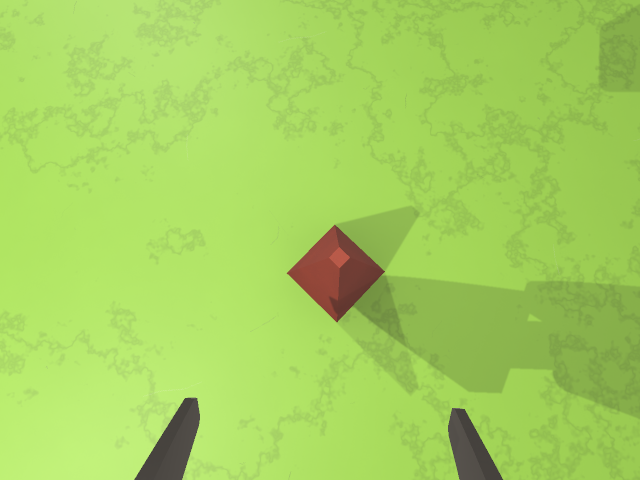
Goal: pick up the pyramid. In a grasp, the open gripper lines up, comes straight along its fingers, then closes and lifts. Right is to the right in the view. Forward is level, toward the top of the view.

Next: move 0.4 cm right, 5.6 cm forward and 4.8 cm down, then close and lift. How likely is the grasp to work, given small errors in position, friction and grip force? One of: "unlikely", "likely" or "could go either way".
likely

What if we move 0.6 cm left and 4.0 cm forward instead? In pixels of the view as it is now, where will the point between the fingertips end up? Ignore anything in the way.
[307, 290]

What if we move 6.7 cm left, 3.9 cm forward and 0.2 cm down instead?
[134, 293]

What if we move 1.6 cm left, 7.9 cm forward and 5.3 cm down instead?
[291, 218]

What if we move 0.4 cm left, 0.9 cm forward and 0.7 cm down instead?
[311, 378]
